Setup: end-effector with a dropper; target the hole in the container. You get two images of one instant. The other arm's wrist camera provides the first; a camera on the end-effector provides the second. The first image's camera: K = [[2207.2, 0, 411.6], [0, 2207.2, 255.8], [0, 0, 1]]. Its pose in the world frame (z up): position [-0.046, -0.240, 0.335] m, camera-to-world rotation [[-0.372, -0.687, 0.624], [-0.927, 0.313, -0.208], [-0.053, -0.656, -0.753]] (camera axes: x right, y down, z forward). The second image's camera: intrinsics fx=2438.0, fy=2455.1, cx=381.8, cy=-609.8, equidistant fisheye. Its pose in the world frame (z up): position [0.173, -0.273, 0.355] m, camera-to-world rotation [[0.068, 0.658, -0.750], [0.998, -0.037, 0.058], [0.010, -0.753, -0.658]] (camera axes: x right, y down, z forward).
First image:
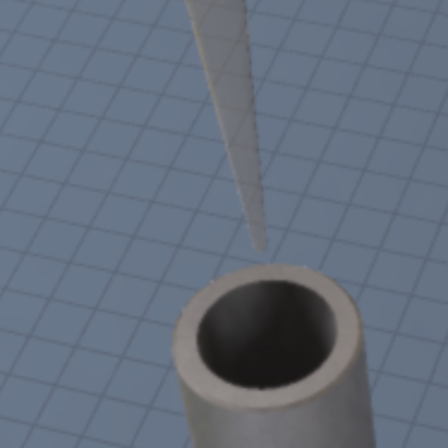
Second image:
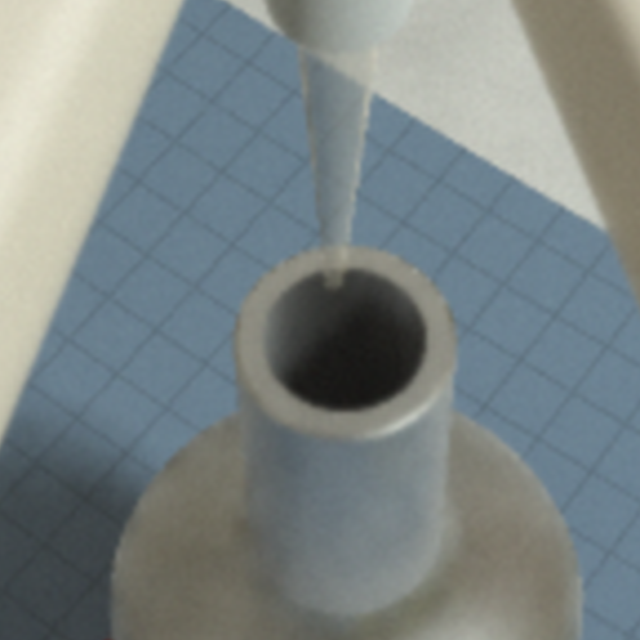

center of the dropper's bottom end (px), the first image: (261, 248)
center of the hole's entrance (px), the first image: (267, 333)
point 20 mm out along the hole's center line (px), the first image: (243, 188)
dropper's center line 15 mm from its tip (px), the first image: (239, 130)
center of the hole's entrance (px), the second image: (344, 338)
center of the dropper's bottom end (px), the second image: (334, 281)
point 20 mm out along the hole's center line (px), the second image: (344, 218)
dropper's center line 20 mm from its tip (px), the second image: (336, 153)
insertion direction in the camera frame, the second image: [-0.01, 0.75, 0.66]
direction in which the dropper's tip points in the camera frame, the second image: [-0.02, 0.74, 0.67]
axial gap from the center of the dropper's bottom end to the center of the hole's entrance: 11 mm
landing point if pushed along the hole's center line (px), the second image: (334, 345)
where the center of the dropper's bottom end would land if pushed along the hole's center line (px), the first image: (273, 326)
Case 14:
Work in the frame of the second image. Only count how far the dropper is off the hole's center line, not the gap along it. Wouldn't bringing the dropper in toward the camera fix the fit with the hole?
No
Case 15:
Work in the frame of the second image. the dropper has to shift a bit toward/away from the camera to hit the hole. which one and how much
away, 1 mm
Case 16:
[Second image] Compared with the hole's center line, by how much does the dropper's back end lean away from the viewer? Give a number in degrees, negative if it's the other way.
-1
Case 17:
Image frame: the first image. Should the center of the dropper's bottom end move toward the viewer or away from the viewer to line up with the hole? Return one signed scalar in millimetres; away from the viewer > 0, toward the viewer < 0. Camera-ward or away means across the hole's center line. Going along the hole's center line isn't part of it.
-1
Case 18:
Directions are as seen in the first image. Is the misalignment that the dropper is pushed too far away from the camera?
Yes
